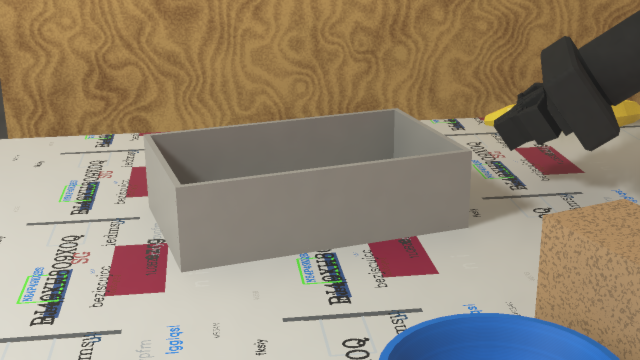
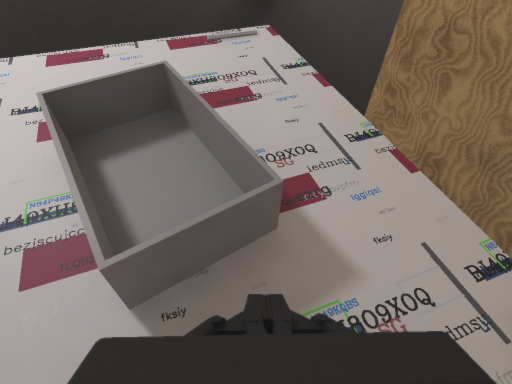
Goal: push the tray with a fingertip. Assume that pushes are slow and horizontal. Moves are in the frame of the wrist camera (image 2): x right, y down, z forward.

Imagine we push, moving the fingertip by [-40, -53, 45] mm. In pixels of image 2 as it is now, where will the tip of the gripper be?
[201, 204]

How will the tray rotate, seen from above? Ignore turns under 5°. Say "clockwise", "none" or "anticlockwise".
none

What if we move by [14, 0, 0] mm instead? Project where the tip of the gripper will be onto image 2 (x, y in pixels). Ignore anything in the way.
[292, 314]

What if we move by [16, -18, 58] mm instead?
[285, 255]

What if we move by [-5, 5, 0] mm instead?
[255, 323]

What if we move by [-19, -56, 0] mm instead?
[227, 202]

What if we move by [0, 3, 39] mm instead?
[263, 293]

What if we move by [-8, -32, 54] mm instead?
[251, 235]

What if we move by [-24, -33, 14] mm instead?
[219, 242]
